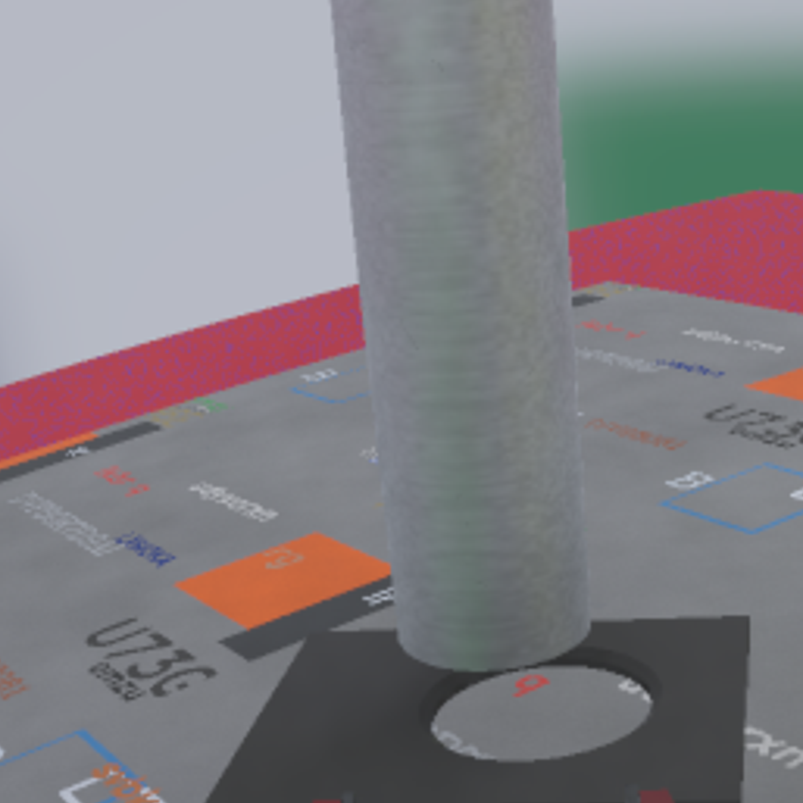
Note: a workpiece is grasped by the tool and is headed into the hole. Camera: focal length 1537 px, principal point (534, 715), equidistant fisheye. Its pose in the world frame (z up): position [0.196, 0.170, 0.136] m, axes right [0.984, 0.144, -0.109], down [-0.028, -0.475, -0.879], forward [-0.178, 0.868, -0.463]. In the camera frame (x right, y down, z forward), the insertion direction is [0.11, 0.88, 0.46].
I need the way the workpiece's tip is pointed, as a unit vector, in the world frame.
[-0.04, 0.01, -1.00]
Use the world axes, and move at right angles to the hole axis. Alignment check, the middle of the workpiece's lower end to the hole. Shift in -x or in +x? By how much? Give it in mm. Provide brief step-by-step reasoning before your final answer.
Move right ≈ 5.2 mm, along [0.98, 0.21, 0.00]
Move away from the camera ≈ -5.4 mm, along [-0.21, 0.98, 0.00]
x: 5.2 × 0.98 + -5.4 × -0.21 = 6.2 mm
Answer: +x, 6.2 mm
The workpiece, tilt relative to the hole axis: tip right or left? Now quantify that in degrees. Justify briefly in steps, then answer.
Tip at (494, 626)
50 mm back along its center line: (465, 290)
If it were straight, that would be at (450, 290)
The difference has a component of 15.0 px right
At about 7.5 px/mm, that's 15.0 / 7.5 = 2.0 mm
Its top leans asin(2.0 / 50) = 2° that way, so its tip points left
Answer: left, 2°
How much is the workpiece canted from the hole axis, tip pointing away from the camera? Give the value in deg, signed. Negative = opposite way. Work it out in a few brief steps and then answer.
If it were straight, the workpiece would be seen about 66° from end-on
It's seen about 65° from end-on
Its top leans 66 - 65 = 1° towards the camera, so its tip points away from the camera
Answer: 1
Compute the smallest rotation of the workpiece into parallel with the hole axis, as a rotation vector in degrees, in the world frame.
[-1, -3, 0]
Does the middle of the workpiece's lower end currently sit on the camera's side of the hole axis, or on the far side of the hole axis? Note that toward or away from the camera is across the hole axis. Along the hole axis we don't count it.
far side
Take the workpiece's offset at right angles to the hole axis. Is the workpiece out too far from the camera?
Yes
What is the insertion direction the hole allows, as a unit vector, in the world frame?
[0.00, 0.00, -1.00]
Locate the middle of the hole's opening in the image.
(539, 699)
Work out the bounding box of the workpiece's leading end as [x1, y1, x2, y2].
[398, 587, 591, 670]
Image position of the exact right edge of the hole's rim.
(650, 685)
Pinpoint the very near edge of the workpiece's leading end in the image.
(498, 670)
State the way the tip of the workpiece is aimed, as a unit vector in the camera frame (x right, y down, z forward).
[0.07, 0.87, 0.48]
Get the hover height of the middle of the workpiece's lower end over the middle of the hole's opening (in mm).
9.9 mm
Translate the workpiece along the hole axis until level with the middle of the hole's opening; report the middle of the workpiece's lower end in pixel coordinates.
(502, 687)
